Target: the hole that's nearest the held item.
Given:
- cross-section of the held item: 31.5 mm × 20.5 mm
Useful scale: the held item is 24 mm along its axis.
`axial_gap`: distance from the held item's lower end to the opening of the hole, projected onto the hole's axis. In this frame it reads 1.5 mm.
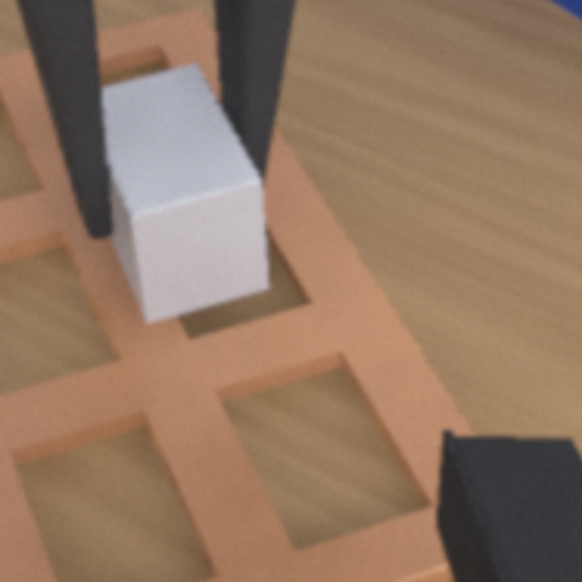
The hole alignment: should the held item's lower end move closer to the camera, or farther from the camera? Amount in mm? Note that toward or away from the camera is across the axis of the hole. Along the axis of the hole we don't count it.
1.8 mm closer

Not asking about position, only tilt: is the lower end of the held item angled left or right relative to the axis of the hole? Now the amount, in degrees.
2° right

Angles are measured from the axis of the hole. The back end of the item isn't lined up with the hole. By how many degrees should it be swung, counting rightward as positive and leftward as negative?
+2°

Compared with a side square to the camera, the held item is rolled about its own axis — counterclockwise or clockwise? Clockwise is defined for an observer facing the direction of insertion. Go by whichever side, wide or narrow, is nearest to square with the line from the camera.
Counterclockwise

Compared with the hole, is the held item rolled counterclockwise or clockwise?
Clockwise
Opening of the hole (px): (216, 256)
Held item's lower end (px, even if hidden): (178, 244)
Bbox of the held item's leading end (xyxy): [97, 172, 265, 323]
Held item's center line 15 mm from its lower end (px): (170, 176)
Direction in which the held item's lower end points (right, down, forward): [0.08, 0.70, 0.71]
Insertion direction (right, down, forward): [0.05, 0.71, 0.70]
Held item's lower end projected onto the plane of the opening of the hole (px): (179, 251)
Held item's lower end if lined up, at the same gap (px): (215, 249)
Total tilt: 2°
